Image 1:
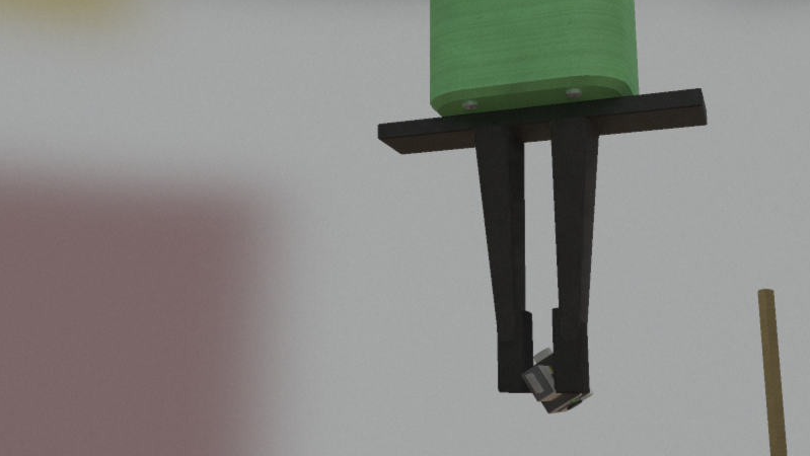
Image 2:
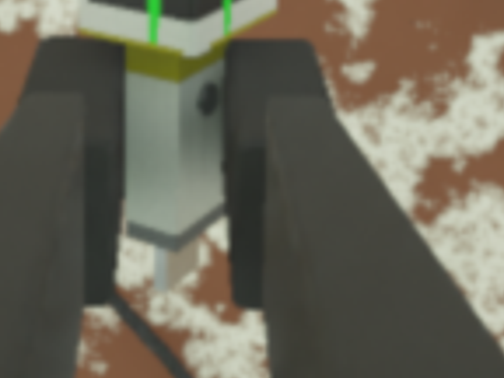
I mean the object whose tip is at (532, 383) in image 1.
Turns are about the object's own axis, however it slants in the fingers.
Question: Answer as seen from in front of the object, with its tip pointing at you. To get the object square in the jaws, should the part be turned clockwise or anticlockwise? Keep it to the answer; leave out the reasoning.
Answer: clockwise
